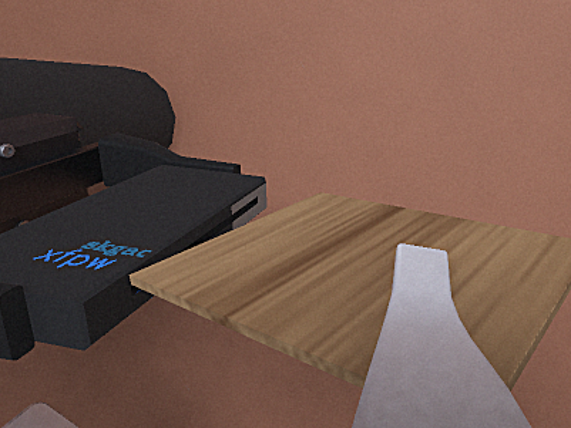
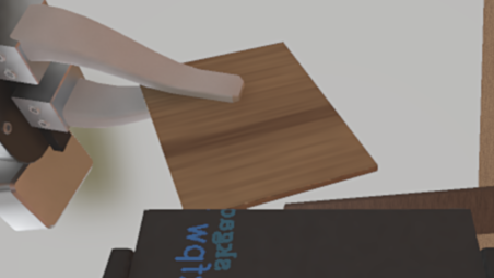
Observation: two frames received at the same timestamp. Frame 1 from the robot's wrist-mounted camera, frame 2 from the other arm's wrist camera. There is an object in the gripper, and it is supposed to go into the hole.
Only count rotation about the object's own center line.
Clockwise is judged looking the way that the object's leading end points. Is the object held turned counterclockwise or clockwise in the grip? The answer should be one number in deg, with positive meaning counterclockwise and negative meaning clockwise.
3

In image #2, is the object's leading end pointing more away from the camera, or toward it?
toward

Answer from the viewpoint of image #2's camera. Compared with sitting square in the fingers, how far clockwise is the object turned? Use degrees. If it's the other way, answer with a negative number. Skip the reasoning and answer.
3

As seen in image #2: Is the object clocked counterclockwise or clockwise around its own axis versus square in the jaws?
clockwise

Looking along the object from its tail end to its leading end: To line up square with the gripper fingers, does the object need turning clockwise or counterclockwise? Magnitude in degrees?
3 degrees clockwise
